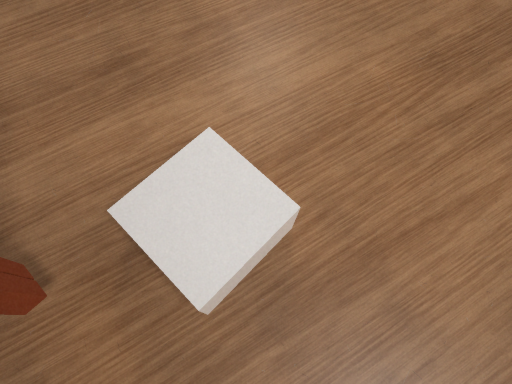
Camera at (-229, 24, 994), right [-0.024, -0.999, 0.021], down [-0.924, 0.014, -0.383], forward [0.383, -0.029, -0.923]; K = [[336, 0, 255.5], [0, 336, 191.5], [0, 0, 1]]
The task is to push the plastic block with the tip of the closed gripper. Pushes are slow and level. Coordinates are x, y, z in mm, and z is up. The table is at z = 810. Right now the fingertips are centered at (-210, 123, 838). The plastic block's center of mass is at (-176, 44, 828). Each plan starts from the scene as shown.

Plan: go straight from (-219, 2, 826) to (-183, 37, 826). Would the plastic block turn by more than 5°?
No.

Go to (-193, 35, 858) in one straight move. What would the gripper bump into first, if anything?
Nothing

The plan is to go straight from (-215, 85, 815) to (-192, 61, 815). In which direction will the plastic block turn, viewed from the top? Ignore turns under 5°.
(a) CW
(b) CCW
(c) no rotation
c

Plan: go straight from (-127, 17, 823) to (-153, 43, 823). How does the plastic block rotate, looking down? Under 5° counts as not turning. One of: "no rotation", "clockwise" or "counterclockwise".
counterclockwise

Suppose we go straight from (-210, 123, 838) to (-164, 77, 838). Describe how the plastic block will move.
It slides, and turns clockwise by about 20° (seen from above).

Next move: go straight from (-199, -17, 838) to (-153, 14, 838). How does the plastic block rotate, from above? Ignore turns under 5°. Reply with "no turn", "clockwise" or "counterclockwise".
counterclockwise

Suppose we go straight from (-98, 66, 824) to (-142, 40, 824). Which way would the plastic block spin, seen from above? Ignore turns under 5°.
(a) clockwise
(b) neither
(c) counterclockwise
a

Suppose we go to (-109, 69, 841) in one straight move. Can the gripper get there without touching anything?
Yes

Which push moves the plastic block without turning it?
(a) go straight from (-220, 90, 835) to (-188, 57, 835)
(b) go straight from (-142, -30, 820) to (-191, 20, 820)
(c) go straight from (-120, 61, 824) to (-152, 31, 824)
(a)

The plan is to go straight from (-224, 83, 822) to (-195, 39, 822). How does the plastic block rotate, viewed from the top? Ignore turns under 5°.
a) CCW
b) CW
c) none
a

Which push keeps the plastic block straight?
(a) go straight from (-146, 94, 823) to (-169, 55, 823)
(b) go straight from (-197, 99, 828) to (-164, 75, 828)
(a)
